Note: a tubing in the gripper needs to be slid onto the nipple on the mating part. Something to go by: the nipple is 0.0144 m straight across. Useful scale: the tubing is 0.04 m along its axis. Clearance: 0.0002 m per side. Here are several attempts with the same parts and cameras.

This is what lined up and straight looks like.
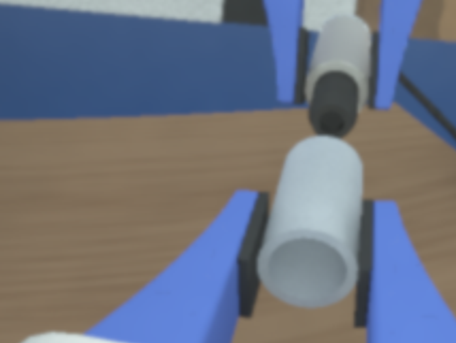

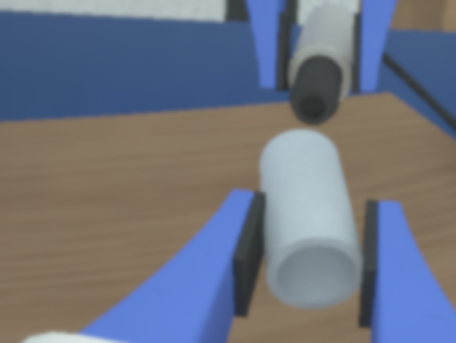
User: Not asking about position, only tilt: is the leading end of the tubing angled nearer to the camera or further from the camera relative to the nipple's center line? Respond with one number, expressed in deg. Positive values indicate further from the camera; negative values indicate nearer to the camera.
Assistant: -3
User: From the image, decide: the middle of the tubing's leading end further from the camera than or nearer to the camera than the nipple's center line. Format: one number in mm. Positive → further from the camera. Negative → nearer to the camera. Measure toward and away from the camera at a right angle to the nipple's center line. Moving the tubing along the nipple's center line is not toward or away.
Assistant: 3.7
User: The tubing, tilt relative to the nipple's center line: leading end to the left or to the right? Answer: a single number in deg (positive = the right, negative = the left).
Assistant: -12
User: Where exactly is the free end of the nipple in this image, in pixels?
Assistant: [312, 107]
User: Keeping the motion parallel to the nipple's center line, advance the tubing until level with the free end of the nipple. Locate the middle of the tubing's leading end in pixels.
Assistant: [309, 119]

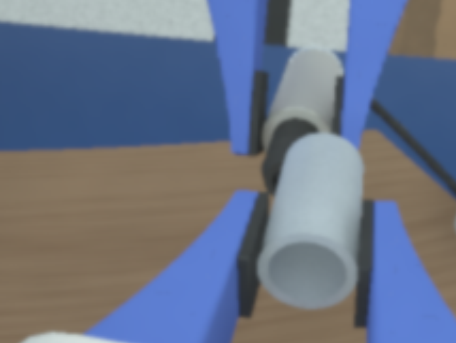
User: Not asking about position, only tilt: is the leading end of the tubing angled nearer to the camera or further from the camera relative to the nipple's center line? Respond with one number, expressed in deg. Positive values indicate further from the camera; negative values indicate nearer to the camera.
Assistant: -2
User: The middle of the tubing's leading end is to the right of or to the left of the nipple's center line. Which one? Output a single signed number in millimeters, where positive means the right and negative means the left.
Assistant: 8.1
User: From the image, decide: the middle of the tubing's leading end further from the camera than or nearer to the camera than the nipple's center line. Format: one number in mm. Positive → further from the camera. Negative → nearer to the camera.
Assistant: -8.2
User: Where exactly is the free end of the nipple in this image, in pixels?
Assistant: [286, 182]
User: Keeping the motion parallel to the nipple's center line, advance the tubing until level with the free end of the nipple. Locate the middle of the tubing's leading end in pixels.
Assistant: [324, 160]
